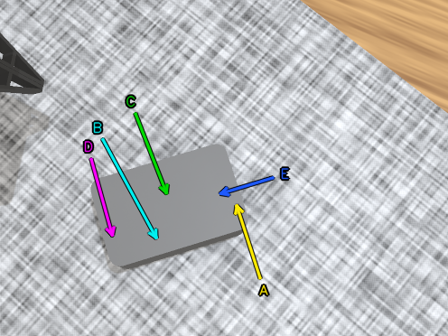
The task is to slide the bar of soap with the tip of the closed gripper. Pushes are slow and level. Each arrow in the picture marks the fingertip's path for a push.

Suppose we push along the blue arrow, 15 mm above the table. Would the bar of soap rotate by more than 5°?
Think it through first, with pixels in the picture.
The push goes from (272, 177) to (220, 193).
In the picture, it goes mostly left.
The center of mass is at (170, 207).
The push's line passes through the center of mass.
Pushing left, through the center of mass, slides it with almost no turn.
Answer: No.
